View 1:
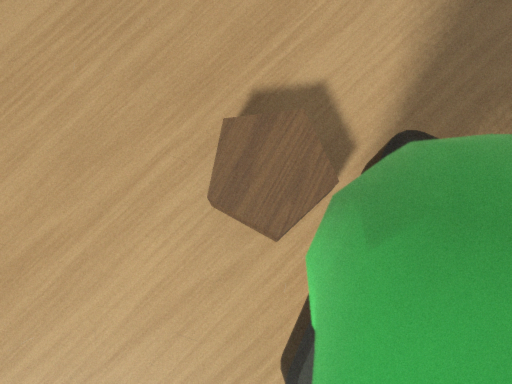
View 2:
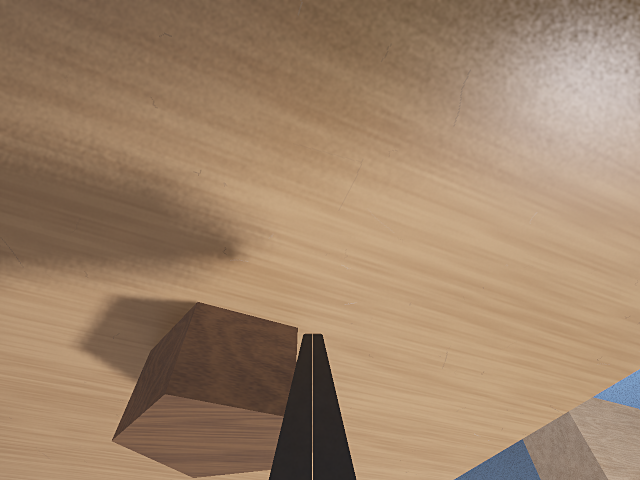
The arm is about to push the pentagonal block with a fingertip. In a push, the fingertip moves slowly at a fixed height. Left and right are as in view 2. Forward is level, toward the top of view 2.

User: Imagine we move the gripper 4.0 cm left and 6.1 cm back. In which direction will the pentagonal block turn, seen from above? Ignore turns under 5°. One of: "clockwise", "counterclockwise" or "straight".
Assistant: straight

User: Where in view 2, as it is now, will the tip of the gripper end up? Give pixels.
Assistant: [220, 429]

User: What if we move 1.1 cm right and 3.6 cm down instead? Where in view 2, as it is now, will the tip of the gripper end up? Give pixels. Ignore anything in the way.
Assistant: [340, 264]

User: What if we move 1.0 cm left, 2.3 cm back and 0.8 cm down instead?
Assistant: [286, 359]

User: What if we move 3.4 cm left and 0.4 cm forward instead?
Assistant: [205, 333]

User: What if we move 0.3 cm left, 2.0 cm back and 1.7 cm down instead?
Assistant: [307, 334]

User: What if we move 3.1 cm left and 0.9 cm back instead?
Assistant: [220, 357]

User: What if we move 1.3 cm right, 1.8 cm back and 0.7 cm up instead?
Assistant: [353, 389]

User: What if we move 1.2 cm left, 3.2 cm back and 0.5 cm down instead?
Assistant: [282, 379]
